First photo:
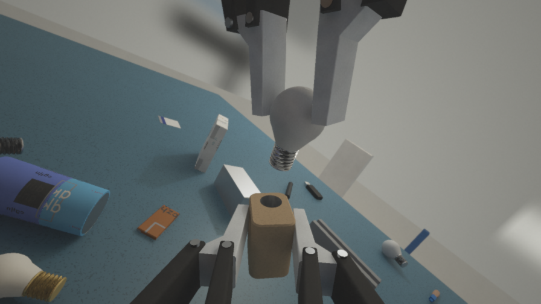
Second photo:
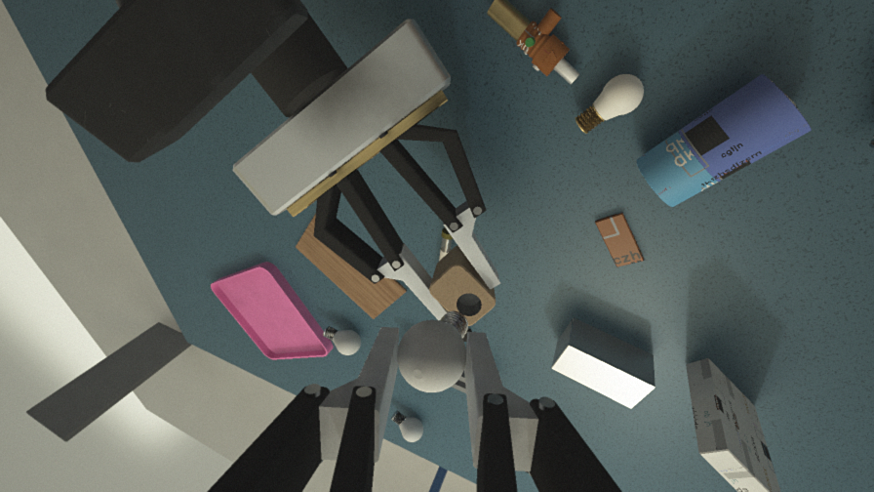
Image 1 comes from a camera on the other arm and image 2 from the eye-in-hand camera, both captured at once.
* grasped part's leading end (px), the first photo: (279, 164)
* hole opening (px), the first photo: (271, 201)
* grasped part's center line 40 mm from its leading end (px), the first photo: (304, 99)
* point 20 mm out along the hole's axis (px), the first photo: (273, 173)
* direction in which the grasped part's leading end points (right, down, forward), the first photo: [-0.27, 0.82, 0.51]
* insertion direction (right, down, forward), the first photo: [-0.07, 0.93, 0.36]
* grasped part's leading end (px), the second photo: (455, 323)
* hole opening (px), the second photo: (469, 304)
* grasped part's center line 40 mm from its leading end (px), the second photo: (423, 366)
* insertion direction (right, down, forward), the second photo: [0.10, -0.27, 0.96]
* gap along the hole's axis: 30 mm
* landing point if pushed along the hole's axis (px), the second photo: (458, 298)
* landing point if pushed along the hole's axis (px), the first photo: (275, 207)
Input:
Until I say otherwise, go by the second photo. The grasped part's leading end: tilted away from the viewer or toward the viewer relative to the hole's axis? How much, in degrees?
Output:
away, 1°
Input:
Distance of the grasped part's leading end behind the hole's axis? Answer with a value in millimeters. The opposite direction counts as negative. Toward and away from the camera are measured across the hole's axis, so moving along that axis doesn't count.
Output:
-3
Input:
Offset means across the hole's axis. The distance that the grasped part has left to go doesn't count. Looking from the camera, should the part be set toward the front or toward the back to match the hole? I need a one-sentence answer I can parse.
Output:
It should be set toward the back.
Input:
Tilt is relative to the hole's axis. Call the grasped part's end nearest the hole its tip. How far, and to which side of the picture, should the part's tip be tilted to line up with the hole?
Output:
16° to the left
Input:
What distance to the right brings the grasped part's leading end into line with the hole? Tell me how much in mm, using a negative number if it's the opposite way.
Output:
7
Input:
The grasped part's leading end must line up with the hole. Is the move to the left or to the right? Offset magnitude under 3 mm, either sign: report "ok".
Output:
right
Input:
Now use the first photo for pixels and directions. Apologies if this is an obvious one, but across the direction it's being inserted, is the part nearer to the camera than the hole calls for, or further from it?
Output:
nearer
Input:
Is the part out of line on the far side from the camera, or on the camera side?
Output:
On the camera side, 6 mm.
